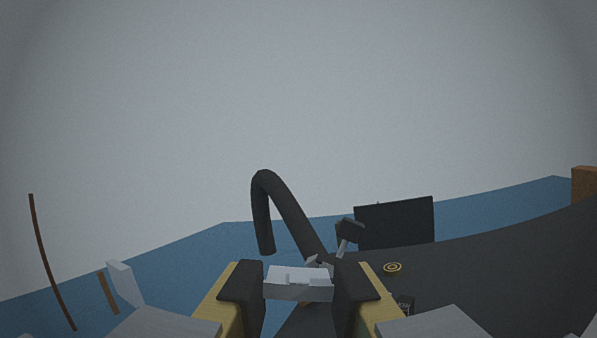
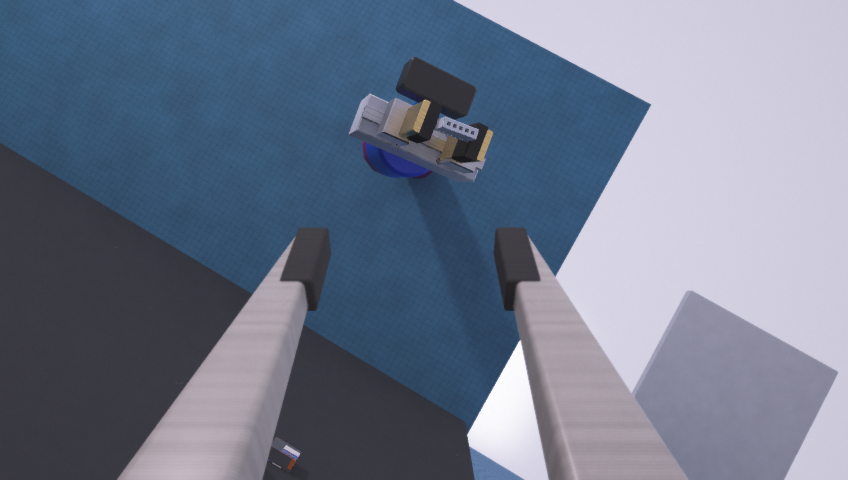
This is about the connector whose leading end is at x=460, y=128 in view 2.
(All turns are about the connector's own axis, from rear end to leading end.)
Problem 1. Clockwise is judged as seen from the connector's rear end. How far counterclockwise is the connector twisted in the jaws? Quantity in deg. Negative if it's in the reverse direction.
-4
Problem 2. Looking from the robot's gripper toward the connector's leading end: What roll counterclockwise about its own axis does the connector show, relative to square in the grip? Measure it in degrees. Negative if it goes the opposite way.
-4
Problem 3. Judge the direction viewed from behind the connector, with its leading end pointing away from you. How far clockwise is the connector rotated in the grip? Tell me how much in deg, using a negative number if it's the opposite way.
4
